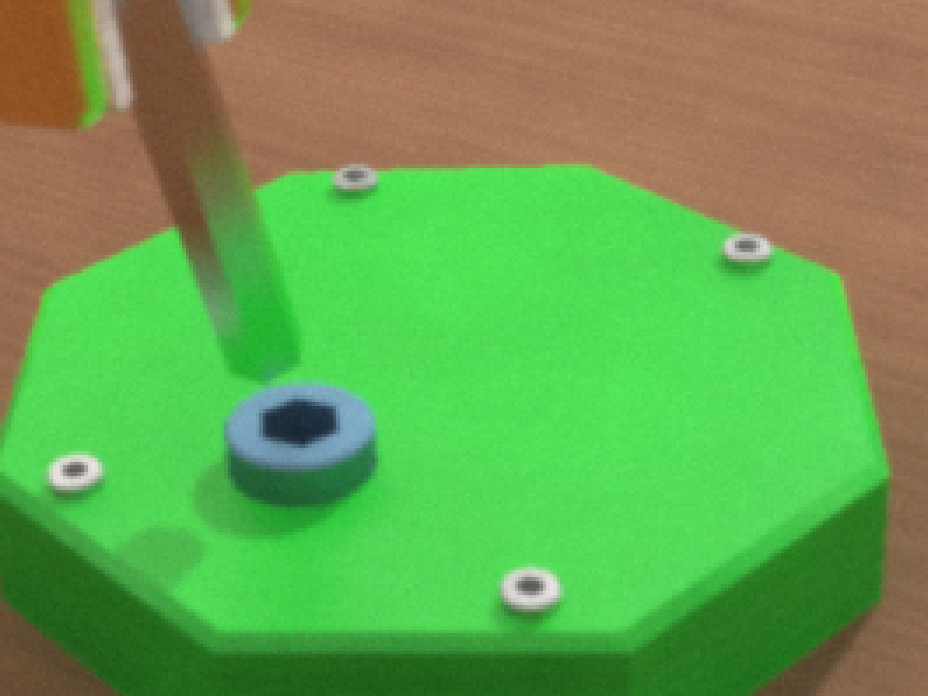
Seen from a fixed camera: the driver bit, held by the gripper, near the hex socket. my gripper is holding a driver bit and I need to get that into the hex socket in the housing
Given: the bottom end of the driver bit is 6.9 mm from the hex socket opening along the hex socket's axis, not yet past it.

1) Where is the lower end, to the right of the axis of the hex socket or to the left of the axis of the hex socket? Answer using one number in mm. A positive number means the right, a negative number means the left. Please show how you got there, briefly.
Lower end at (267, 356), hex socket at (299, 422)
Gap along the axis ≈ 6.9 mm
Pushed straight in, it lands at (272, 417)
Its miss has a component of 26.5 px to the left
Scale that way ≈ 10.49 px/mm
Offset = 26.5 / 10.49 = 2.5 mm
Final answer: -2.5

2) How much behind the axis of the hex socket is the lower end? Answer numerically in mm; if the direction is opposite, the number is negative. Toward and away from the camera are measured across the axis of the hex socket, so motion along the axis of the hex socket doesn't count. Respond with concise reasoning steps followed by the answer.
Lower end at (267, 356), hex socket at (299, 422)
Gap along the axis ≈ 6.9 mm
Pushed straight in, it lands at (272, 417)
Its miss has a component of 6.6 px away from the viewer
Scale that way ≈ 5.93 px/mm
Offset = 6.6 / 5.93 = 1.1 mm
Final answer: 1.1

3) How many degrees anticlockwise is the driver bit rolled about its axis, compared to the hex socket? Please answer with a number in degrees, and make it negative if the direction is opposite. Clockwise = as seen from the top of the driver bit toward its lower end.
-6

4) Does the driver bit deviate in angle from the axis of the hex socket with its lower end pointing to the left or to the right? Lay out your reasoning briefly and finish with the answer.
Lower end at (267, 356)
30 mm back along its center line: (185, 125)
If it were straight, that would be at (242, 70)
The difference has a component of 60.5 px to the left
At about 11.48 px/mm, that's 60.5 / 11.48 = 5.3 mm
Its top leans asin(5.3 / 30) = 10° that way, so its lower end points to the right
Final answer: Right

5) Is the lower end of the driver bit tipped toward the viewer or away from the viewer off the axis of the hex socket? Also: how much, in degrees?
Away, 14 degrees

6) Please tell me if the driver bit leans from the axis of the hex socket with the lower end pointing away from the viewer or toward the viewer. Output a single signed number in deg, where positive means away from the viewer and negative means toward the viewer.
14
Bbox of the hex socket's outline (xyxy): [259, 398, 338, 446]
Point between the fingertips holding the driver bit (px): (125, 70)
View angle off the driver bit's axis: 45 degrees
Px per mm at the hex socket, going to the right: 10.5
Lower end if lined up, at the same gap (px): (294, 360)
